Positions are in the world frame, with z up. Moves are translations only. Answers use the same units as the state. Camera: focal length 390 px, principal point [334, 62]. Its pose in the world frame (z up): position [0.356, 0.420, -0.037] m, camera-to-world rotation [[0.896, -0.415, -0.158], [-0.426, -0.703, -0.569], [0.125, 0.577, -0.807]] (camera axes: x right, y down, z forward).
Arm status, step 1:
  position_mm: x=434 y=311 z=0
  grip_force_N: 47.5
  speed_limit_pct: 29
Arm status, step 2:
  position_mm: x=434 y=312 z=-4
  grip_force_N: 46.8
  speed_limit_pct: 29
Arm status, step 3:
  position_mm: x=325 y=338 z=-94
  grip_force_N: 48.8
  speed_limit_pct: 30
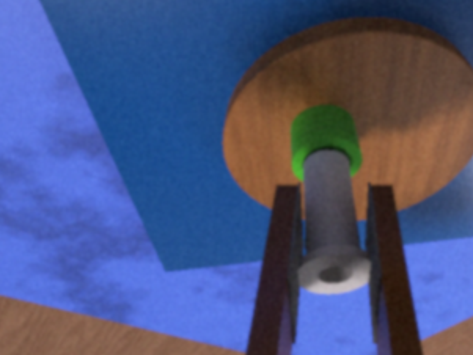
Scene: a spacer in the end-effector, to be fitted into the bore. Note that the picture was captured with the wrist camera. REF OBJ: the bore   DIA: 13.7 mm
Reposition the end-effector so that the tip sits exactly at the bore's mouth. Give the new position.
x=325 y=337 z=-95

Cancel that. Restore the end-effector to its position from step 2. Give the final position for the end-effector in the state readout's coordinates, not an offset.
x=434 y=312 z=-4
